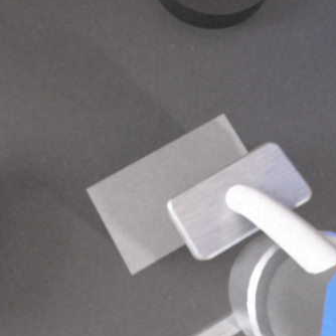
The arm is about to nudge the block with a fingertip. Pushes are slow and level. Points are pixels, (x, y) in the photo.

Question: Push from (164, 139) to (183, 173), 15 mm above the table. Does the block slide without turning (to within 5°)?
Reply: No
